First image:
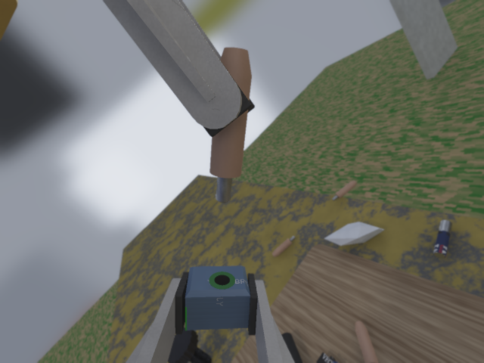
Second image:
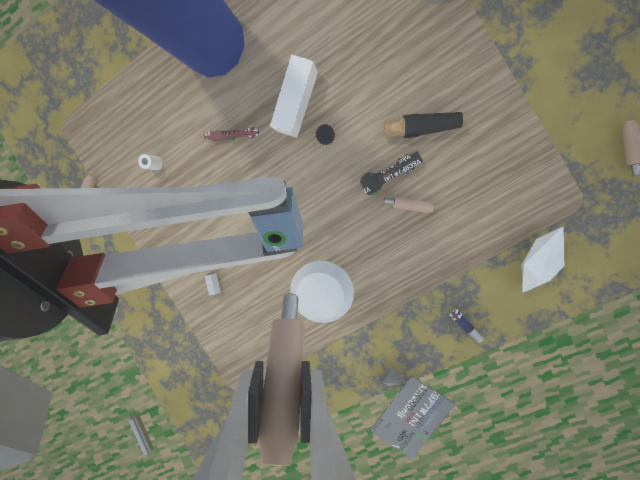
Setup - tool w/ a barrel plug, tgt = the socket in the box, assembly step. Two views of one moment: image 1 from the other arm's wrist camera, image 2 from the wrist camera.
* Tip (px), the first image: (222, 200)
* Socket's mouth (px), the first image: (222, 280)
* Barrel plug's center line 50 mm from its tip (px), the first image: (235, 52)
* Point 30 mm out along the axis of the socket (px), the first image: (225, 205)
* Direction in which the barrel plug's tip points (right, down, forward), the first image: [-0.10, 0.94, 0.33]
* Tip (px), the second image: (291, 295)
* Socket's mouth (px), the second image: (274, 238)
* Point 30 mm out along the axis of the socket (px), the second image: (269, 301)
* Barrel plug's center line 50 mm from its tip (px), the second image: (275, 462)
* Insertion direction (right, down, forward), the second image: [-0.02, -0.77, 0.64]
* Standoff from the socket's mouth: 28.6 mm
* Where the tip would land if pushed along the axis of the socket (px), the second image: (293, 235)
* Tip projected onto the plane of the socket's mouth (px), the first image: (220, 266)
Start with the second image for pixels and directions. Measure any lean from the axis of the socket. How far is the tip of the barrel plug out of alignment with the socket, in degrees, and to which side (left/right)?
3 degrees, right
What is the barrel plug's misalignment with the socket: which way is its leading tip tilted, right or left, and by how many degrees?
Right, 3 degrees
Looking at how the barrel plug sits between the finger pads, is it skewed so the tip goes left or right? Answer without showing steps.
Right
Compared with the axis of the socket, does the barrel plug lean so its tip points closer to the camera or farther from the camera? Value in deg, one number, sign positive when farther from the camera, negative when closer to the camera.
-3
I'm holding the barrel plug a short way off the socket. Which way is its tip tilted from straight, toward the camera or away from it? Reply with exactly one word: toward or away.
toward
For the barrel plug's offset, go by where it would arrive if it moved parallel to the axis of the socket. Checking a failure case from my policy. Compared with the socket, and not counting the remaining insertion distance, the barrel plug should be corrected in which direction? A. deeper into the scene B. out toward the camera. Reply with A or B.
A
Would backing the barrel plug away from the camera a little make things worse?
No
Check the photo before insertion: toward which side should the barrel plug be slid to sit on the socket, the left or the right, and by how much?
The left, 7.7 mm
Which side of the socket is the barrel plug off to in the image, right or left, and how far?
Right, 7.7 mm
